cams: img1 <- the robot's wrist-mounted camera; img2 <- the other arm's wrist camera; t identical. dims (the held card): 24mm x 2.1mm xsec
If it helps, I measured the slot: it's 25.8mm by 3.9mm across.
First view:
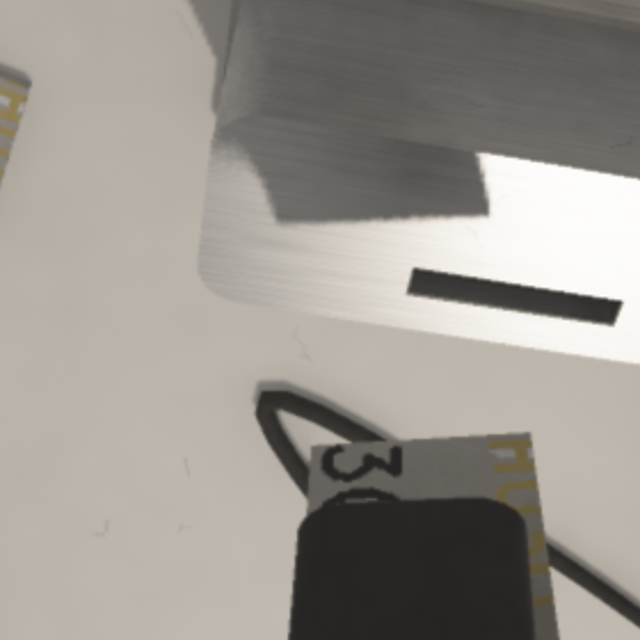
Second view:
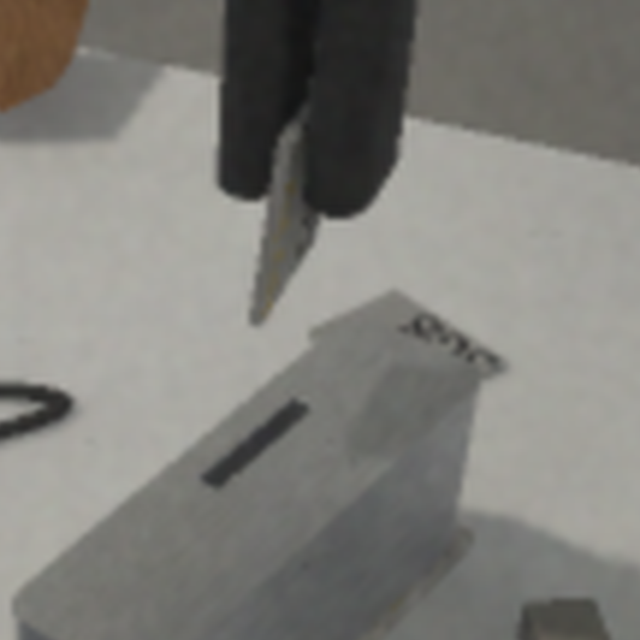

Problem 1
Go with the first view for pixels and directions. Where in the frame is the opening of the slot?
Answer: (515, 297)
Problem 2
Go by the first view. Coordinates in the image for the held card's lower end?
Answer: (421, 444)
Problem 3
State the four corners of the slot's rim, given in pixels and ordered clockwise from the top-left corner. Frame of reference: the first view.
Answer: (414, 269), (622, 301), (612, 325), (407, 293)
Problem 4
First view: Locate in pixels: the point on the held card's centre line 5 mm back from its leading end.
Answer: (422, 476)
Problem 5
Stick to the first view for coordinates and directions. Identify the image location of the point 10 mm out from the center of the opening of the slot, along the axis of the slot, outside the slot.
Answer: (520, 354)
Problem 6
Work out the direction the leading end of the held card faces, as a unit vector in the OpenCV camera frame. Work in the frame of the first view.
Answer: [-0.02, -0.60, 0.80]
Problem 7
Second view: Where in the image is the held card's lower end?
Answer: (282, 282)
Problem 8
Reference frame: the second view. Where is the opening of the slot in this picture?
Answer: (257, 441)
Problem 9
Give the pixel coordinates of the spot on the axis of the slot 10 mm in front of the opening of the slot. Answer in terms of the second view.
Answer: (261, 390)
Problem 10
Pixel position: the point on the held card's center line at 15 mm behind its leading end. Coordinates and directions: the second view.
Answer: (297, 200)
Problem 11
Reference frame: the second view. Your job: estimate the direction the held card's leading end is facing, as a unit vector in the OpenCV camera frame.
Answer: [-0.02, 0.65, 0.76]
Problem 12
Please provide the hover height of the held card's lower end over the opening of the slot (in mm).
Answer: 22.0
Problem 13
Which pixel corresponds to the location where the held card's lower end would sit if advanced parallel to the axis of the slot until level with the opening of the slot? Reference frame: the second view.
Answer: (273, 396)
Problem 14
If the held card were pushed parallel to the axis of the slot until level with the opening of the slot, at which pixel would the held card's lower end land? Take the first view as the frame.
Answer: (420, 313)
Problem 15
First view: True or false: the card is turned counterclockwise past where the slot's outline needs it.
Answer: True
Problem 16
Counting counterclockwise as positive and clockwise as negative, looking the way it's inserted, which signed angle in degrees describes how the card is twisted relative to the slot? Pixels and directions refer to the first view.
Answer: 15°
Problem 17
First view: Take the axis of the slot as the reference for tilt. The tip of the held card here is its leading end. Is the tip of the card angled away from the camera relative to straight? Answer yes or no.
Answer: yes
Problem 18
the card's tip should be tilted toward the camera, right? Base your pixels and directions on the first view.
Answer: yes
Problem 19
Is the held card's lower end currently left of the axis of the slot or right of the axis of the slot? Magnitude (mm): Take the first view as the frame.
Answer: 11.6 mm left
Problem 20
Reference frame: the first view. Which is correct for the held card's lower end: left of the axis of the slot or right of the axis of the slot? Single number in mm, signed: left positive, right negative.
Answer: 11.6
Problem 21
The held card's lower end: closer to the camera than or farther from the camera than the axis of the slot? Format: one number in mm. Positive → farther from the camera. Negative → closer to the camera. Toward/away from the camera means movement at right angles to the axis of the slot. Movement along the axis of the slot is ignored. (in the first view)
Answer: 1.7
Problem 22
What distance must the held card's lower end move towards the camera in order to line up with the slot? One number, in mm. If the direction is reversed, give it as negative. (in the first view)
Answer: 1.7
